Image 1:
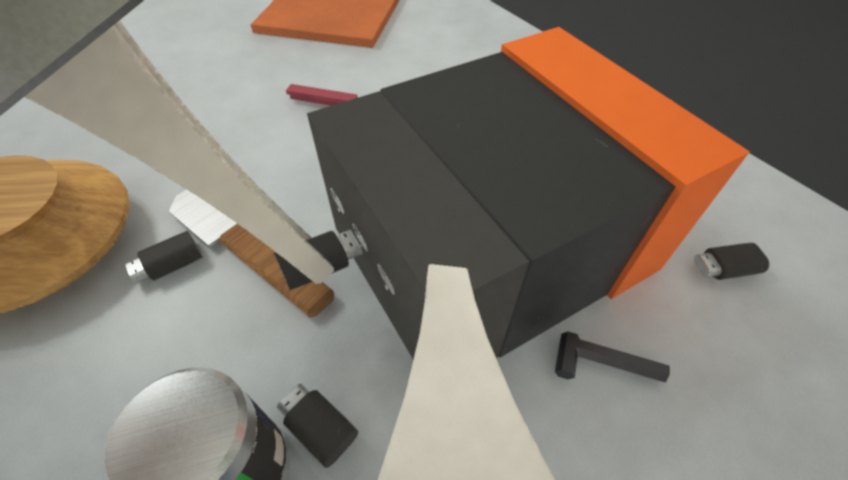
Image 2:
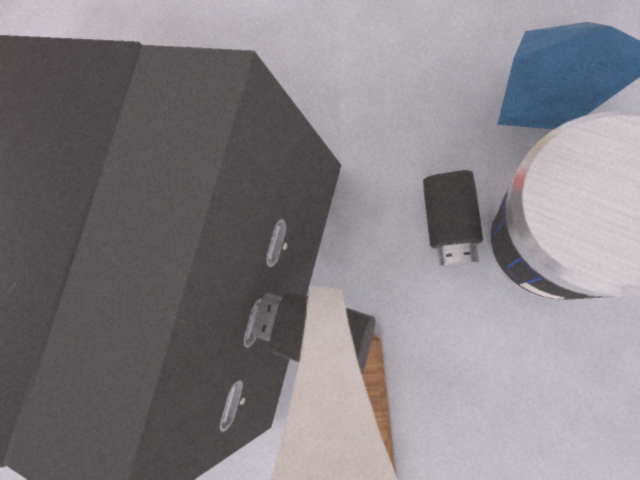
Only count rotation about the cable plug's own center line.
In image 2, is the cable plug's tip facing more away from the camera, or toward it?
Away
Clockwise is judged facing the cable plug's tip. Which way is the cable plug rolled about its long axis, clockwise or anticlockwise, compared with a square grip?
Anticlockwise
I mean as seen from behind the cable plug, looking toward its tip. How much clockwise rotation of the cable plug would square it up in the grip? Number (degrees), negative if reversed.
-20
